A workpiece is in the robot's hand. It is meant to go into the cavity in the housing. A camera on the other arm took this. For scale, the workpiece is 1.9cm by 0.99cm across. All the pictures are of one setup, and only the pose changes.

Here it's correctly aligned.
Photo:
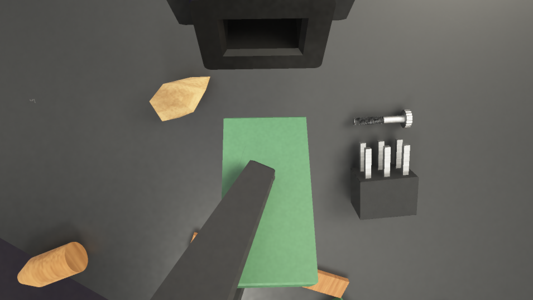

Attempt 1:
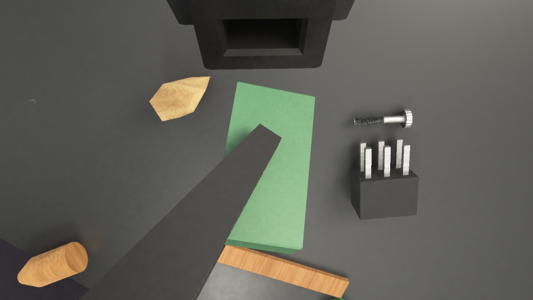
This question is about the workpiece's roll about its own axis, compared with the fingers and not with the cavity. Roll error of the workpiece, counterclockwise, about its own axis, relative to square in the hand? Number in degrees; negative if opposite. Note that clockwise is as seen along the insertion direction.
0.0
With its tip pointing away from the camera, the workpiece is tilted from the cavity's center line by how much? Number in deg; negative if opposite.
-0.4
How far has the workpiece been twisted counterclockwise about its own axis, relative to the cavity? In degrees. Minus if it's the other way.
-8.7
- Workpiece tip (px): (273, 98)
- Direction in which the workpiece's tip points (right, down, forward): [0.12, -0.92, 0.37]
